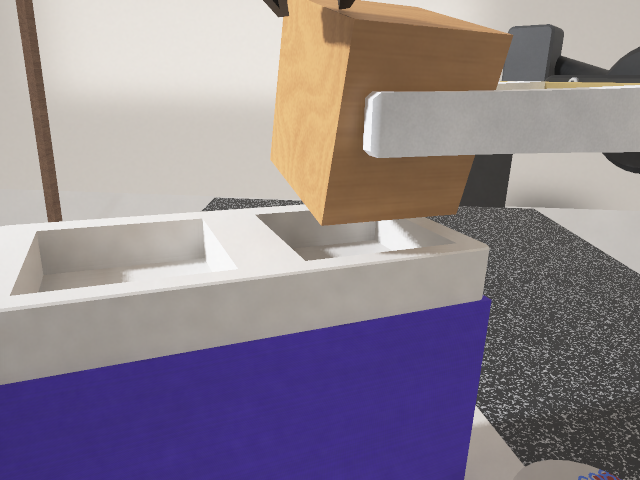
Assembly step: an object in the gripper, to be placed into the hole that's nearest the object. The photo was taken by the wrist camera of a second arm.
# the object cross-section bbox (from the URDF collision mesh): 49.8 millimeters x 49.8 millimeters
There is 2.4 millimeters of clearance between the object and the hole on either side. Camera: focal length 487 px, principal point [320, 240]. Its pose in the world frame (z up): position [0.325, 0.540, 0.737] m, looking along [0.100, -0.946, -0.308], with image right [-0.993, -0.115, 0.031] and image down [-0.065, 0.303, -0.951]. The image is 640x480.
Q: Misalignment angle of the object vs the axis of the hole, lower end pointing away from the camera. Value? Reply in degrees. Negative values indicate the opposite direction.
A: 13
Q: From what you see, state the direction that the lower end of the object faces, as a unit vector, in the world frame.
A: [0.13, -0.21, -0.97]
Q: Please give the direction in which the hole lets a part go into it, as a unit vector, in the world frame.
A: [0.00, 0.00, -1.00]
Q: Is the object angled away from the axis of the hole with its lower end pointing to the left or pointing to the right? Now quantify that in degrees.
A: Left, 7°
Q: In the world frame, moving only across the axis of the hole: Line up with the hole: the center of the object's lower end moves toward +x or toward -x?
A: +x
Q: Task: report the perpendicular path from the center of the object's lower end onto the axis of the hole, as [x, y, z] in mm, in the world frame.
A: [2.8, 1.5, 0.0]
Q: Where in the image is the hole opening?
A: [348, 227]
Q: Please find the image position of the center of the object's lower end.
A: [358, 185]
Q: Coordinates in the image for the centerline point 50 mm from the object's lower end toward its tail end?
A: [387, 36]
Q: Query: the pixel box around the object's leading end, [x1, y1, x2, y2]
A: [270, 156, 456, 226]
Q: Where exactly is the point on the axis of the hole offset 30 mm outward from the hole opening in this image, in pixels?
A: [352, 144]
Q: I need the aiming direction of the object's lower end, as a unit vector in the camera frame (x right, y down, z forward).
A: [-0.14, 0.85, 0.51]
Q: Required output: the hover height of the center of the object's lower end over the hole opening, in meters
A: 0.0154 m
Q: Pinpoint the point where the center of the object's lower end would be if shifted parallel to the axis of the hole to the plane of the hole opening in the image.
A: [355, 227]
